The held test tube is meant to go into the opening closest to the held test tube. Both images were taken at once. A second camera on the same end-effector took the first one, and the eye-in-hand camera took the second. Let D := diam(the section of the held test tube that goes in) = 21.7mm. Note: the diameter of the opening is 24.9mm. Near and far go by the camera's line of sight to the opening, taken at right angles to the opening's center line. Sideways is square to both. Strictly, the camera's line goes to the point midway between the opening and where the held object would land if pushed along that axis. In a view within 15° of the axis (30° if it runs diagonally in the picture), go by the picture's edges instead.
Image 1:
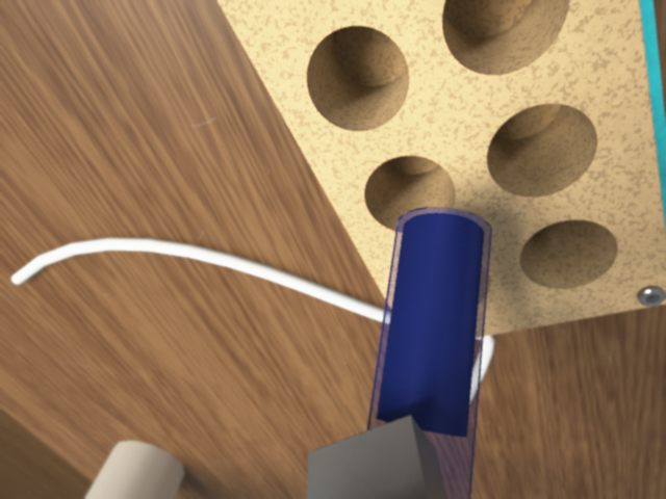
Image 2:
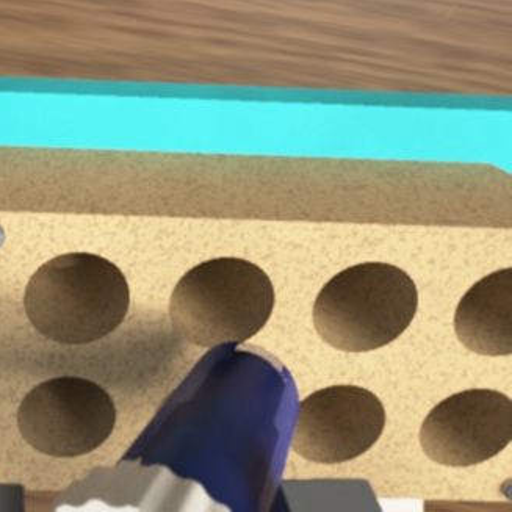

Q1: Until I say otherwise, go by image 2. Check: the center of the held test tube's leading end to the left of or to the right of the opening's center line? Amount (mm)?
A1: left, 4.8 mm
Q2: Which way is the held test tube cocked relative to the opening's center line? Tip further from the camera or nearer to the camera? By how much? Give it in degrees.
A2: further, 32°
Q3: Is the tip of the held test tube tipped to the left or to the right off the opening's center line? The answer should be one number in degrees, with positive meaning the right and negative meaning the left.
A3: +15
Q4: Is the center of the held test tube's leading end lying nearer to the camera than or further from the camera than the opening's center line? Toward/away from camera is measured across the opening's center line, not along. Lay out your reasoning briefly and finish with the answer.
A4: Image 2: tip at (244, 391), opening at (221, 303)
Image 1: tip at (443, 223), opening at (408, 196)
Let g be the gap along the axis, d the offset away from image 2's camera, and s the offset to the right in image 2
s ≈ -4.8 mm
In image 2 it looks 17.7 mm out along the axis: 0.6 g + 0.8 d + 0.02 s = 17.7
In image 1 it looks 5.8 mm out along the axis: 0.51 g - 0.72 d - 0.46 s = 5.8
Solving: g = 18.7 mm, d = 8.2 mm
Final answer: further
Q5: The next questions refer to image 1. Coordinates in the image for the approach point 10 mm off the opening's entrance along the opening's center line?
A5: (407, 216)
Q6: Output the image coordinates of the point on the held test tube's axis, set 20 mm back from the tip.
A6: (434, 307)
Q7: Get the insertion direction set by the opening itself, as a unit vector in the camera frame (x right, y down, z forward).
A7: [0.18, -0.61, 0.77]
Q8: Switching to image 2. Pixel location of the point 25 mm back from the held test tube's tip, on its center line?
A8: (222, 435)
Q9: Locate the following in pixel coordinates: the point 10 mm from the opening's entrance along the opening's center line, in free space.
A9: (236, 329)
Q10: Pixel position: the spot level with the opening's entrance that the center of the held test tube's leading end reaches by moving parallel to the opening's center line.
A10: (216, 338)
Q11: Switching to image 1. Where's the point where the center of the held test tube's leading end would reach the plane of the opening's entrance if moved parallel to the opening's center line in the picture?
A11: (442, 184)
